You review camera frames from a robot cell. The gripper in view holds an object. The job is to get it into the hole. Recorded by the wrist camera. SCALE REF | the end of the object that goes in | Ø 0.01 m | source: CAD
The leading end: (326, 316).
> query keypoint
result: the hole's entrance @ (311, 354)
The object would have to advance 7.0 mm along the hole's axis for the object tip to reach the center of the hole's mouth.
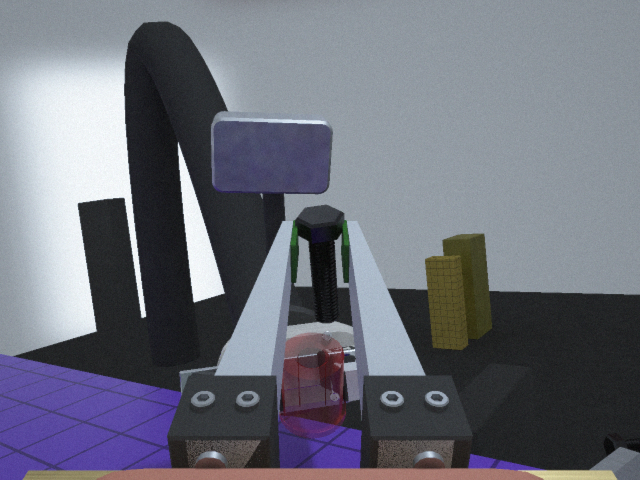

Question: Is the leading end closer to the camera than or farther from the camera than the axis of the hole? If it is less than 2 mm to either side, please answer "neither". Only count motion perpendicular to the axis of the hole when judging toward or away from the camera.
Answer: Farther
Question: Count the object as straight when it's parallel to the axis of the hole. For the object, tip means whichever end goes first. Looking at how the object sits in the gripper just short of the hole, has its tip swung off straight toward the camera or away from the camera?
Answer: Its tip has swung 3° toward the camera.
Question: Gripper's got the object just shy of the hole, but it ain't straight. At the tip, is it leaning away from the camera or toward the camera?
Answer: Toward
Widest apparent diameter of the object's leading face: 24 px
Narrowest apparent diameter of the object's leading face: 15 px
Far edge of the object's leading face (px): (326, 309)
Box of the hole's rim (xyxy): [297, 344, 326, 365]
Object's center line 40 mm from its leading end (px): (320, 228)
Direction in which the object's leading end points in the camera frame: [0.06, 0.86, 0.50]
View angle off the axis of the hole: 45°
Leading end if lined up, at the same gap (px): (311, 341)
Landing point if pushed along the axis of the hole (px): (326, 329)
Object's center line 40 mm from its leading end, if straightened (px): (327, 231)
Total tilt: 5°
